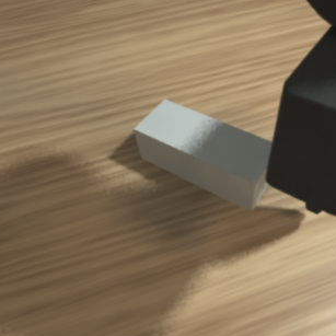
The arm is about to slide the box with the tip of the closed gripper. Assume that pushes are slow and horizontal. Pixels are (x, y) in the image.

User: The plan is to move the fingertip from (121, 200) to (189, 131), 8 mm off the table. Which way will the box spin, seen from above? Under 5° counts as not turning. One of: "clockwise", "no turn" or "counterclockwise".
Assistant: clockwise
